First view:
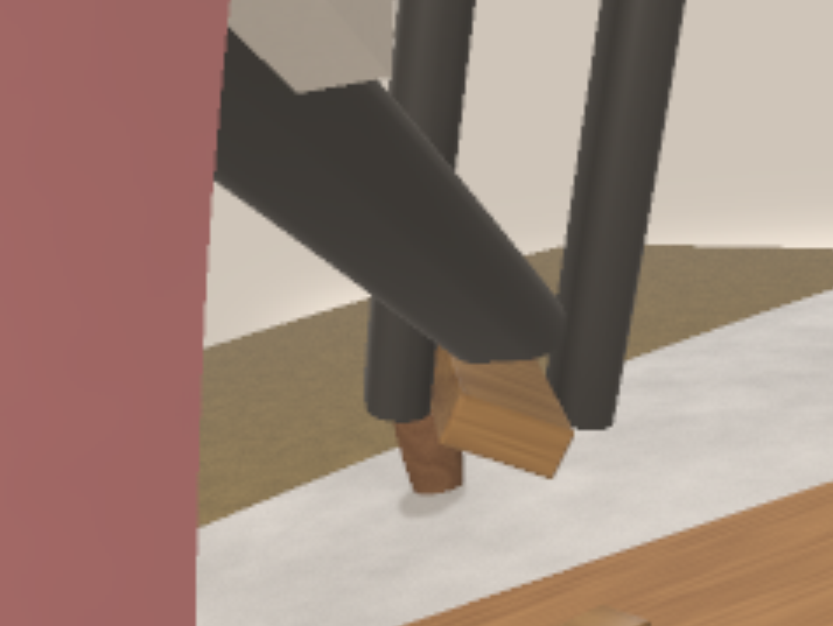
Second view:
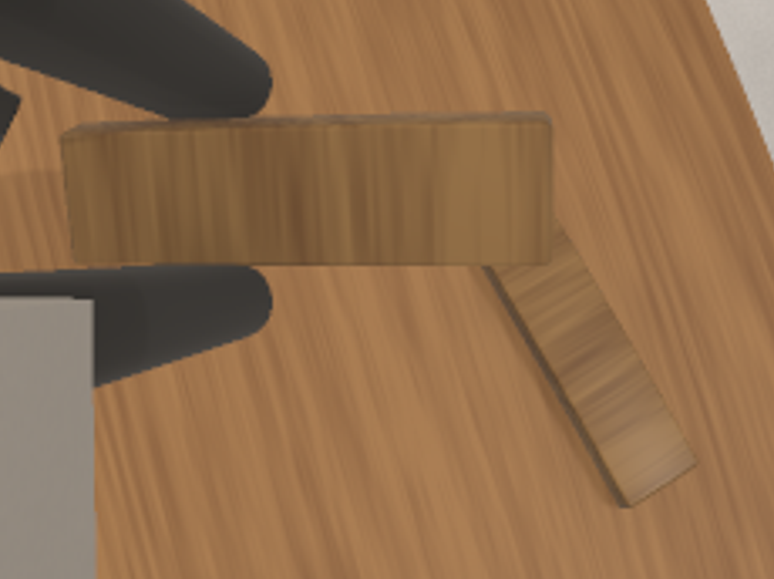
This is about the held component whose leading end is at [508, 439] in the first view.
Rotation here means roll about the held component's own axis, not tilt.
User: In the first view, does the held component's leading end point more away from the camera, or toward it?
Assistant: Toward
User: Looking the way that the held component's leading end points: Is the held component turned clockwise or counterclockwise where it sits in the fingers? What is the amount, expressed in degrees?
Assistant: Counterclockwise, 17°
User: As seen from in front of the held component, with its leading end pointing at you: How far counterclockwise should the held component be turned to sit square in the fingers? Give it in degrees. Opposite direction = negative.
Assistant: 17
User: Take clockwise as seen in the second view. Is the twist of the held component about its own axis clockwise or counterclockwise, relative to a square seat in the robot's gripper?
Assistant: Counterclockwise
